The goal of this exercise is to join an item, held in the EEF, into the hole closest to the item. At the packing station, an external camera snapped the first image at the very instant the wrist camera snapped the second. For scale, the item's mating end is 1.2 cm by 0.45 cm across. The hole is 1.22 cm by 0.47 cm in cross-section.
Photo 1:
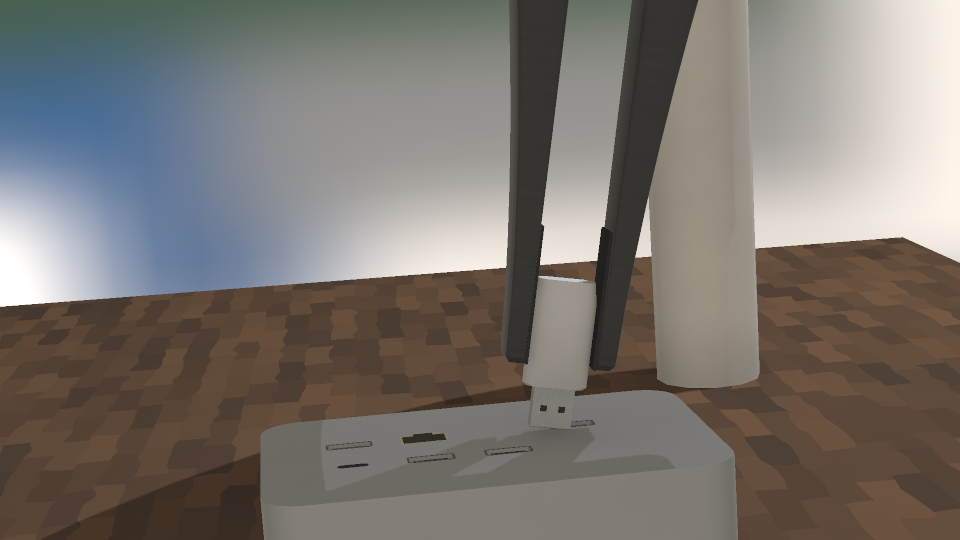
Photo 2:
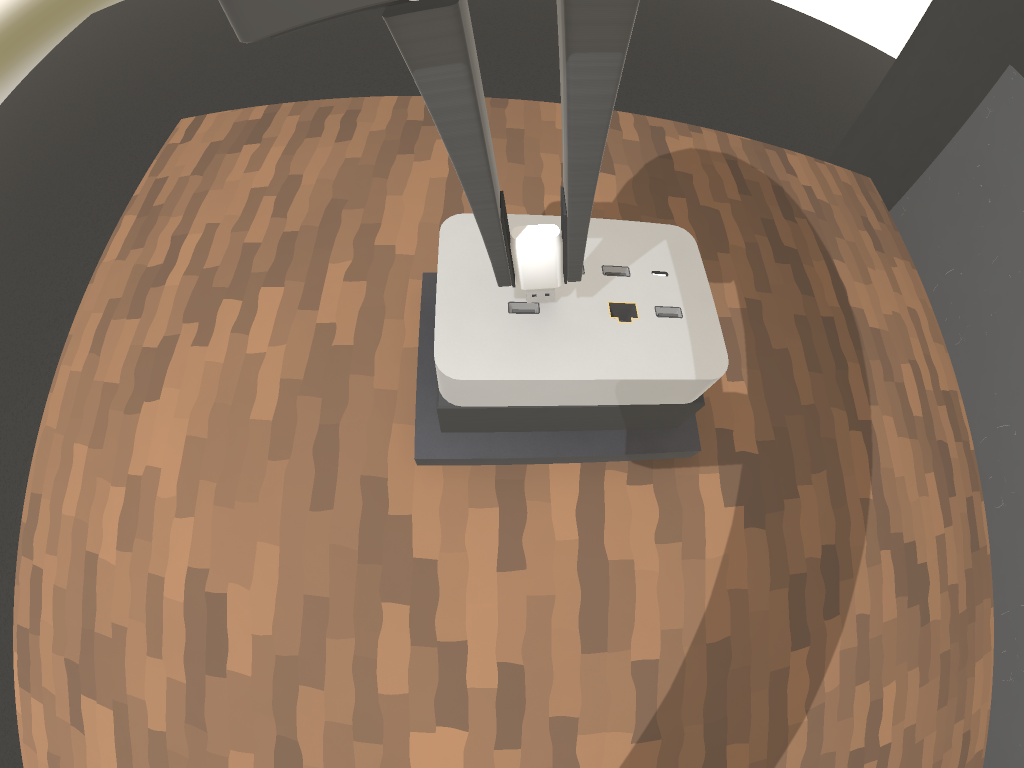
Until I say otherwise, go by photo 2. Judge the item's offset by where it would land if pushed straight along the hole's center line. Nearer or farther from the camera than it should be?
farther

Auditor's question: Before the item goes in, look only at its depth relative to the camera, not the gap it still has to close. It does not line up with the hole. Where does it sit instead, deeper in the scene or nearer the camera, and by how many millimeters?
Deeper in the scene, 6.0 mm

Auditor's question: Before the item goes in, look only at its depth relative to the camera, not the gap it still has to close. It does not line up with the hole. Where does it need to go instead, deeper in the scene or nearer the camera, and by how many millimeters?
Nearer the camera, 6.0 mm

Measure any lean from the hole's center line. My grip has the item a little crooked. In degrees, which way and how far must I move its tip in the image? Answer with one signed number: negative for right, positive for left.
10°

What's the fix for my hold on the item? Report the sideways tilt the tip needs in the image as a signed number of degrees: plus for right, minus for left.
-10°

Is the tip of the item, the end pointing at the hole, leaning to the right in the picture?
Yes

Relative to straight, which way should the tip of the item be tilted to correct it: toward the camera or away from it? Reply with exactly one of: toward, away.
toward

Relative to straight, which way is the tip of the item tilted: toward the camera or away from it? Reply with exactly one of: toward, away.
away

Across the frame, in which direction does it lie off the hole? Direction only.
right

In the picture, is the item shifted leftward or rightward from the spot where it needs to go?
It's shifted rightward.
